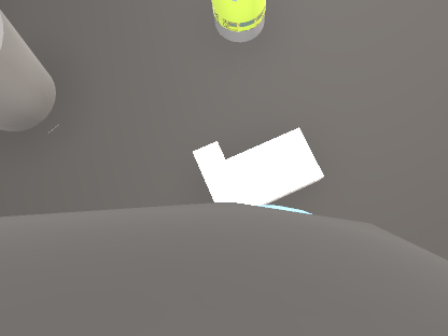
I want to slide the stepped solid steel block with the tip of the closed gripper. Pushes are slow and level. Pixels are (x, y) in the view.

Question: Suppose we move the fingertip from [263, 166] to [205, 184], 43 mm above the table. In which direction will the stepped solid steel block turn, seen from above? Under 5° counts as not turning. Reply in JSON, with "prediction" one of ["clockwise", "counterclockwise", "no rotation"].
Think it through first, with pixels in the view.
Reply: In the view, it goes mostly left.
The center of mass is at [248, 178]. Projected to the push's height, it's at [248, 172].
The push's line passes through the center of mass.
Pushing left, through the center of mass, slides it with almost no turn.
Answer: {"prediction": "no rotation"}
